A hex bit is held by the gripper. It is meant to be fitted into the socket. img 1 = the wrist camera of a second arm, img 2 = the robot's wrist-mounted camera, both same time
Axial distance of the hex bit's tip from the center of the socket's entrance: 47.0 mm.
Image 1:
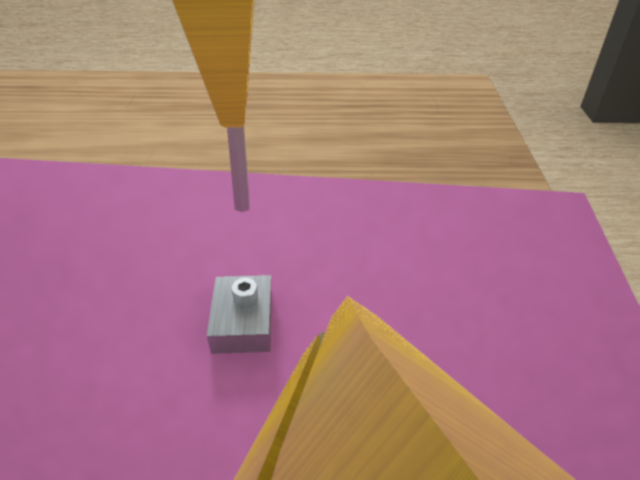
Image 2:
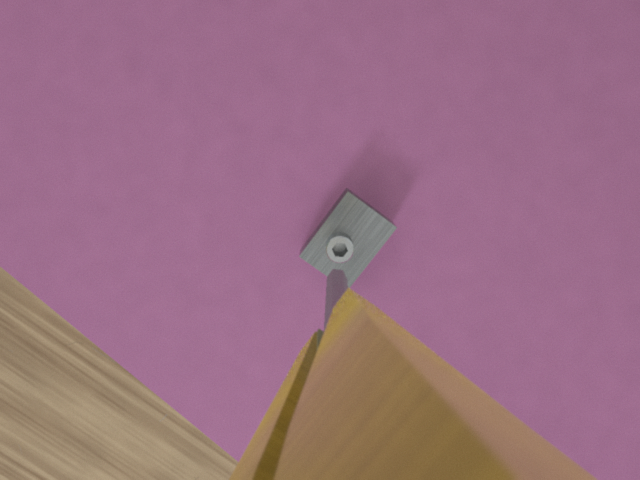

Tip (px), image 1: [242, 208]
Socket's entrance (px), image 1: [244, 286]
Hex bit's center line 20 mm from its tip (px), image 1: [238, 166]
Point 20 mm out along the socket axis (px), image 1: [239, 255]
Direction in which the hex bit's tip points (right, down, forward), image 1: [-0.03, 0.75, 0.66]
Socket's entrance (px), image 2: [339, 249]
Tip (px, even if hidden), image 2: [337, 277]
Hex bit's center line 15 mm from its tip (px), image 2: [337, 291]
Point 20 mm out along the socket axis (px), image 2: [341, 263]
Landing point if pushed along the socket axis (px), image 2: [333, 243]
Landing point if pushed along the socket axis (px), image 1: [252, 287]

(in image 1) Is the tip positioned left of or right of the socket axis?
Right

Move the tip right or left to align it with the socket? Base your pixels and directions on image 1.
Left

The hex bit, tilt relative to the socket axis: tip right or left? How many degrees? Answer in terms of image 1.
2° left

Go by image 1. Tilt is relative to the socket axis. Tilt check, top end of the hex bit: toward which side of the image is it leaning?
Right

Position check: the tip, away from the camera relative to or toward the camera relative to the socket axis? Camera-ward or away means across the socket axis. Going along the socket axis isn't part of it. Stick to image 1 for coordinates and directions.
Toward
